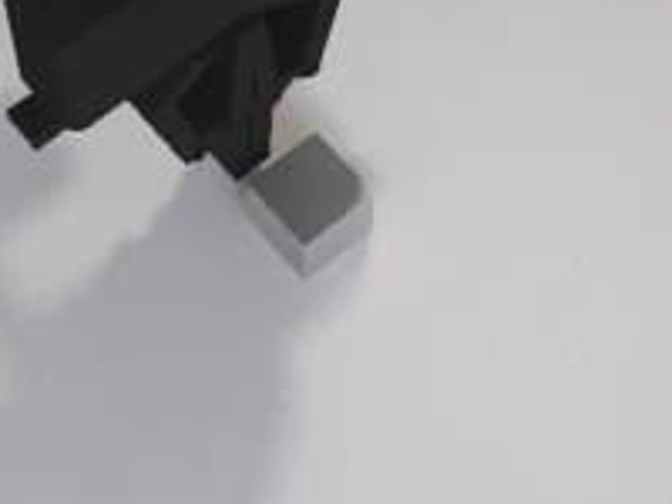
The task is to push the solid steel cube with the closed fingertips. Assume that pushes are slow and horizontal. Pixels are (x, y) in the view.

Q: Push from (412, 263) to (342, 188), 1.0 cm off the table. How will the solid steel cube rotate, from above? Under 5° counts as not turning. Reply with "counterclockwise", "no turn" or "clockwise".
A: counterclockwise
